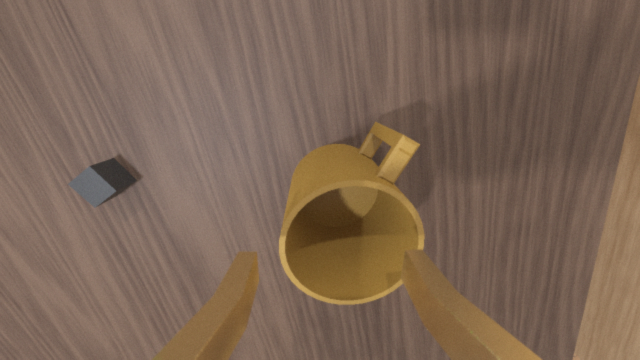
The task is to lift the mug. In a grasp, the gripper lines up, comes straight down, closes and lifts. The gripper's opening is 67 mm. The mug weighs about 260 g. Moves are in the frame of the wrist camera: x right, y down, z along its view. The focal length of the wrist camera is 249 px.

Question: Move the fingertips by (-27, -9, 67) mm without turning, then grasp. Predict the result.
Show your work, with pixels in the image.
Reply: Open fingertips: (243, 222) and (335, 221)
Their height above the table: 62 mm
Way in: clear.
The fingers overlap it by 36 mm from their tips.
Width at the pads: 4 mm
Once gripped, the pads press on it about 5° from head-on.
Weight: about 260 g
Center of mass: (344, 201), 45 mm horizontally from the middle of where it's gripped
The pads can hold that.
Answer: It's held firmly, and lifts cleanly.

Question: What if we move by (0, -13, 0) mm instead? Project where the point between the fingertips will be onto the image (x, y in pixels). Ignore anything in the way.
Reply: (331, 237)

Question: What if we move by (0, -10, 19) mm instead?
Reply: (329, 235)

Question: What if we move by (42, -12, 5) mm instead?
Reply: (417, 237)

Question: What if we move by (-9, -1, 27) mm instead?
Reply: (313, 247)
